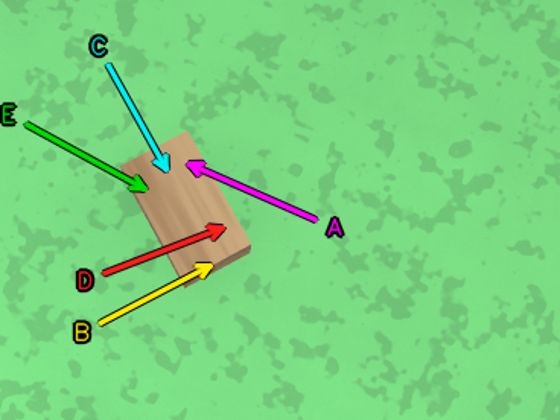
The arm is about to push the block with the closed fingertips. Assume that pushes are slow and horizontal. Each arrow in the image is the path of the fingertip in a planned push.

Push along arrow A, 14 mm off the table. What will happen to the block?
It slides, and turns counterclockwise by about 15° (seen from above).
